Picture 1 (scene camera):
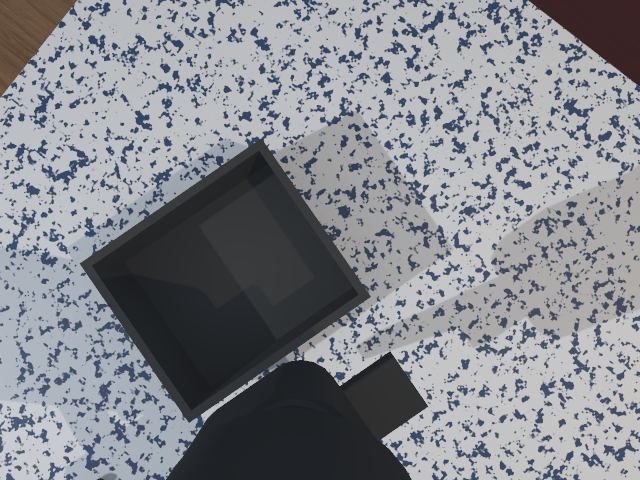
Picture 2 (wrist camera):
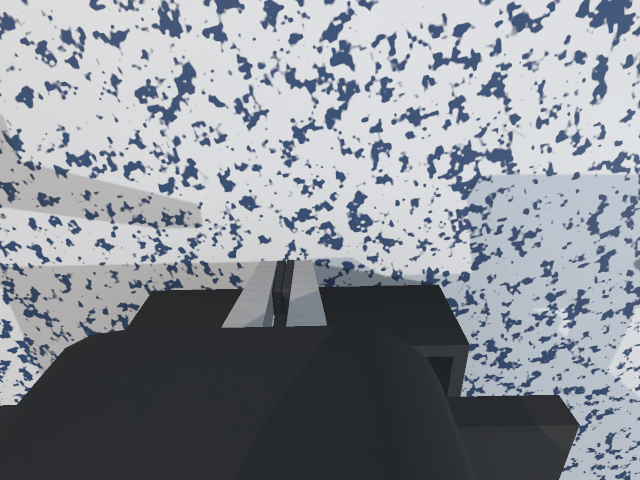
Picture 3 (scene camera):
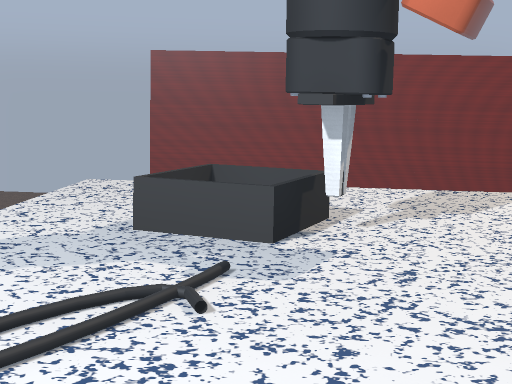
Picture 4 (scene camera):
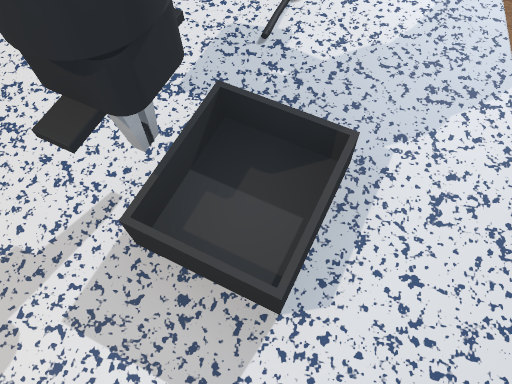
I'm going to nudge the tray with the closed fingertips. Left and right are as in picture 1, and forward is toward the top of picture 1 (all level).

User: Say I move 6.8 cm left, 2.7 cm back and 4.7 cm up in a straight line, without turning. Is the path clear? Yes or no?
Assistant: Yes
